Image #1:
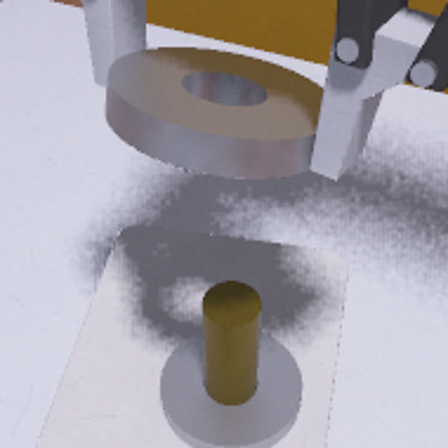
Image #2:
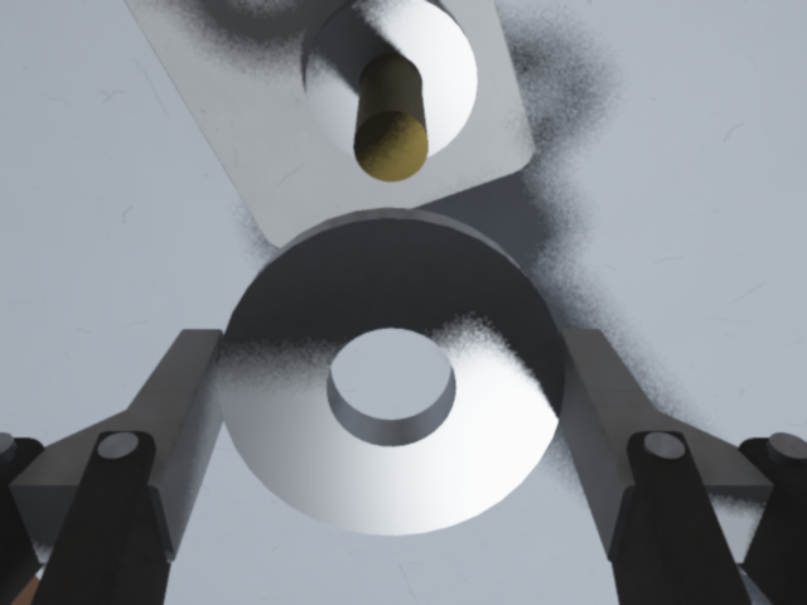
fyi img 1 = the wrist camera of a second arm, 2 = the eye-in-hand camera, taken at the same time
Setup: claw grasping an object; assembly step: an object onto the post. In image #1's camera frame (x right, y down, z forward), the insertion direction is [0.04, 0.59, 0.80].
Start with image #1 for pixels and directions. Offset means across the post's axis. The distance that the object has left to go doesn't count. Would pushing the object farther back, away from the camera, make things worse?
No
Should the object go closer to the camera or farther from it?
Farther
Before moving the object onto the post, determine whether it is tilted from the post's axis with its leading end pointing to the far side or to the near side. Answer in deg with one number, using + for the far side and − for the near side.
-15
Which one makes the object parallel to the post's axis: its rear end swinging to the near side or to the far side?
near side
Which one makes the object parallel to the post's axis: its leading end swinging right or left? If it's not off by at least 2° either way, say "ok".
right
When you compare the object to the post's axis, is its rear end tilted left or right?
right
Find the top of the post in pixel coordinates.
[231, 303]
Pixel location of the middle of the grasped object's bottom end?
[217, 125]
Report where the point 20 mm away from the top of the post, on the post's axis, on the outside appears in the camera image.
[231, 263]
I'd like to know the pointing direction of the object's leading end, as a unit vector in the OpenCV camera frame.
[-0.15, 0.77, 0.62]
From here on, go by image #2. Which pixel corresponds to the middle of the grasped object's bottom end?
[391, 365]
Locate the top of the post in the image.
[391, 147]
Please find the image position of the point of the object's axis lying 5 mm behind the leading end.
[391, 378]
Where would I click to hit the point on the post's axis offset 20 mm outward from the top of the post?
[391, 181]
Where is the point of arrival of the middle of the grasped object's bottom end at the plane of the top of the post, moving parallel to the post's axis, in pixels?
[391, 172]
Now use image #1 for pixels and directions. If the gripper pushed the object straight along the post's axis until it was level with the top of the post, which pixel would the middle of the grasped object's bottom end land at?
[220, 317]
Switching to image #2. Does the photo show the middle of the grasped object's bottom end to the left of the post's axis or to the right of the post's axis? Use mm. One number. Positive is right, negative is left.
0
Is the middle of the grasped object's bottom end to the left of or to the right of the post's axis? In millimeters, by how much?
0 mm
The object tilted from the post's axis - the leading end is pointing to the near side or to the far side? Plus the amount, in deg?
18° to the far side
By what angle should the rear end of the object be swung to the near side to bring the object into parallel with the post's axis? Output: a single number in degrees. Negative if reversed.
-18
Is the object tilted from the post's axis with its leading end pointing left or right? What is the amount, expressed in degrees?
1° left
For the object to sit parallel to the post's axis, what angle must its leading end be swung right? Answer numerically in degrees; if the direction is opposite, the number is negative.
1
